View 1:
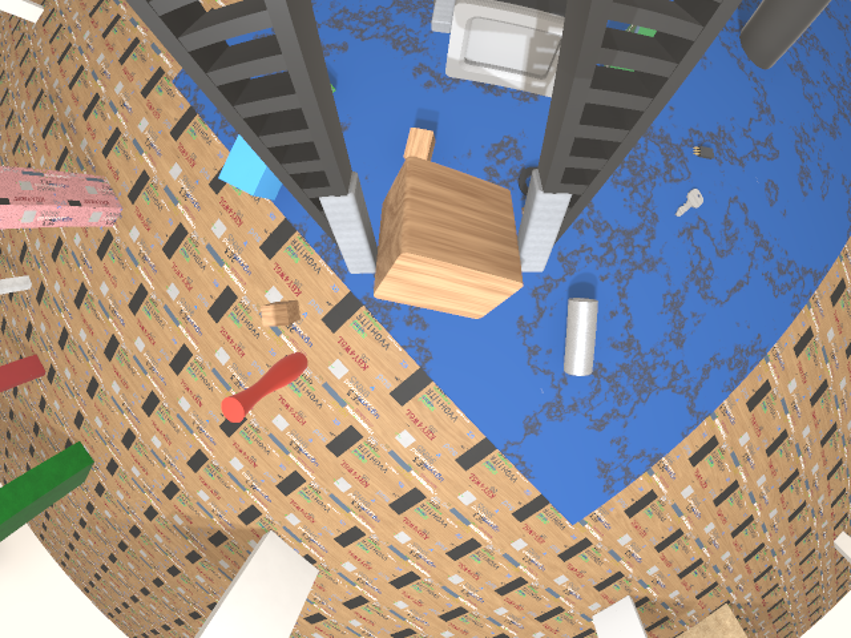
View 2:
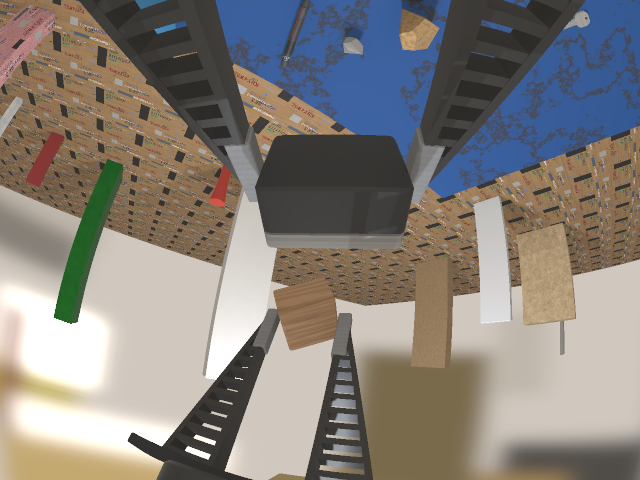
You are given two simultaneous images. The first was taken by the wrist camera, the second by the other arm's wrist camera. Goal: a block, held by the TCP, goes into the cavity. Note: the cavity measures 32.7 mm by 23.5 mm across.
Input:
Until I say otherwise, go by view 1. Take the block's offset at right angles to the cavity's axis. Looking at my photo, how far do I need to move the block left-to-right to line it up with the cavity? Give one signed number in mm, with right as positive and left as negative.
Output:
+17.6 mm
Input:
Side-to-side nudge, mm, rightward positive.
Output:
17.6 mm
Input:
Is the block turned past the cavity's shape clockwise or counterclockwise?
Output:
clockwise
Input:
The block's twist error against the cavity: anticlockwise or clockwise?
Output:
The twist error is clockwise.
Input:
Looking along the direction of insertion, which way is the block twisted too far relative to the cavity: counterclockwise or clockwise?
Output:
clockwise
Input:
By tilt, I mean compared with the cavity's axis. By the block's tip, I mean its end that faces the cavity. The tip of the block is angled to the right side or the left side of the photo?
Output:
It is angled to the left side.
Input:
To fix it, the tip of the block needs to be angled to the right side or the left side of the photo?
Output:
It needs to be angled to the right side.
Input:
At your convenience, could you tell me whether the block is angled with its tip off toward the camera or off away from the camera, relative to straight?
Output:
Away
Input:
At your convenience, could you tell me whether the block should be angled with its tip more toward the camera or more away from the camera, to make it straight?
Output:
Toward
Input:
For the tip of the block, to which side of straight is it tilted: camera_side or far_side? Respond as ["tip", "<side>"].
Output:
["tip", "far_side"]
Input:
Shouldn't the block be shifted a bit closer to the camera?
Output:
Yes
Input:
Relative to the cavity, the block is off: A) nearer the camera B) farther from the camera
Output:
B
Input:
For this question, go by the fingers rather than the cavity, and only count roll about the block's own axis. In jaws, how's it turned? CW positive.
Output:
+26°
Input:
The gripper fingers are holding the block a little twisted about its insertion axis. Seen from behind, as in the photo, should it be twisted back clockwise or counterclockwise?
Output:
Counterclockwise
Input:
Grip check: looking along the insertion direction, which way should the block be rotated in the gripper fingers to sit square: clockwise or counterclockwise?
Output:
Counterclockwise
